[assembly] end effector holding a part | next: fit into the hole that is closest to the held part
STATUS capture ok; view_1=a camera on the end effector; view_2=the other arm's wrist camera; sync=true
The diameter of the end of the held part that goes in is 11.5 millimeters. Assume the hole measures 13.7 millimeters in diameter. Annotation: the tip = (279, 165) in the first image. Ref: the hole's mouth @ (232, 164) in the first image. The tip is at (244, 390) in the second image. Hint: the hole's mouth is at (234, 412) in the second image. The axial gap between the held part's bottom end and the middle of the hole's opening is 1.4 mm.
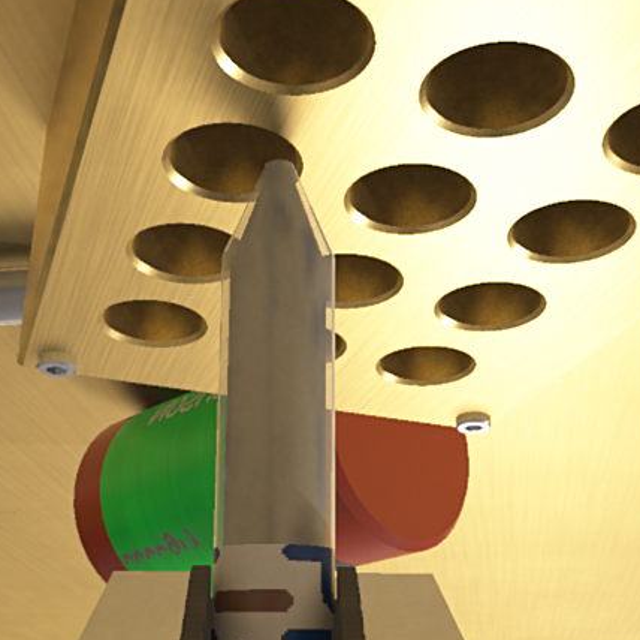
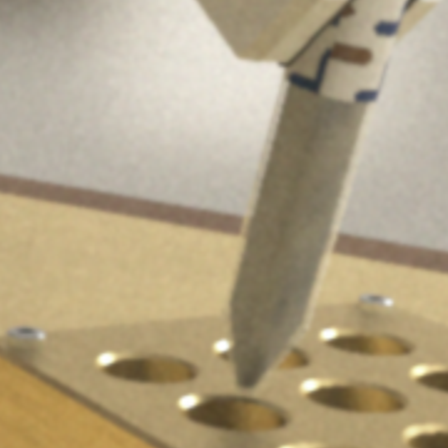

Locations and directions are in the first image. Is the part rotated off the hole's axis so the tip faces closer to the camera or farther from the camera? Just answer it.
Closer
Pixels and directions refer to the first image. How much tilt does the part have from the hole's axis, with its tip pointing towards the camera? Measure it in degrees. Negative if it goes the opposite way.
10
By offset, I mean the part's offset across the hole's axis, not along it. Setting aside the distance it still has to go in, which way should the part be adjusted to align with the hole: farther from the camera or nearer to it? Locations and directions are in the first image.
Farther
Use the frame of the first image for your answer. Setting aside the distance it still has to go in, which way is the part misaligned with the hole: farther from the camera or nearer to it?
Nearer
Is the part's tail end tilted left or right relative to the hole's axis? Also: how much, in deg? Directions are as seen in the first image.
1° right
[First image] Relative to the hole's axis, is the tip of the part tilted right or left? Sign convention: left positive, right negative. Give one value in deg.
1
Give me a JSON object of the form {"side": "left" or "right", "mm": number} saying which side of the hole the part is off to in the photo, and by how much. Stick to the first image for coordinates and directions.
{"side": "right", "mm": 4.9}
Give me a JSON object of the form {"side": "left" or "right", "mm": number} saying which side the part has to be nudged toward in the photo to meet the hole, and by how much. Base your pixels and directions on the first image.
{"side": "left", "mm": 4.9}
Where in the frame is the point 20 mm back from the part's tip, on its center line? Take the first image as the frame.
(277, 350)
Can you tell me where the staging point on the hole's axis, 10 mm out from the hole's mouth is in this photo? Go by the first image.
(229, 246)
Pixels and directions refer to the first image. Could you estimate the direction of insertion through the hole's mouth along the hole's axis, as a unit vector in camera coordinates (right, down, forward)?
[0.00, -0.91, 0.42]
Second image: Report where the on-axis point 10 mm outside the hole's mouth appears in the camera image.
(243, 337)
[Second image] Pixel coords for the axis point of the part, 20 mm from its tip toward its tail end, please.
(284, 246)
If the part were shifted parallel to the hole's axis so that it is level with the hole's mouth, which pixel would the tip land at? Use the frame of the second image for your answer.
(242, 400)
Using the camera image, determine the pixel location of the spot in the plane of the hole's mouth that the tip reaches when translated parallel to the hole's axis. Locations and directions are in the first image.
(280, 153)
